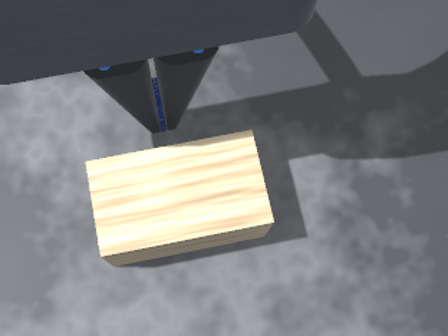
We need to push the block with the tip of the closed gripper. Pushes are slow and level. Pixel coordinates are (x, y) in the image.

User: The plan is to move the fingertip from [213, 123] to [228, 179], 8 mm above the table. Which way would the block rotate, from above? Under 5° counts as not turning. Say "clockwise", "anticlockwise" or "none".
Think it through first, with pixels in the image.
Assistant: In the image, it goes mostly down.
The center of mass is at [179, 201]. Projected to the push's height, it's at [180, 205].
The push's line passes right of the center of mass.
Pushing down, right of the center of mass, turns it clockwise.
Answer: clockwise
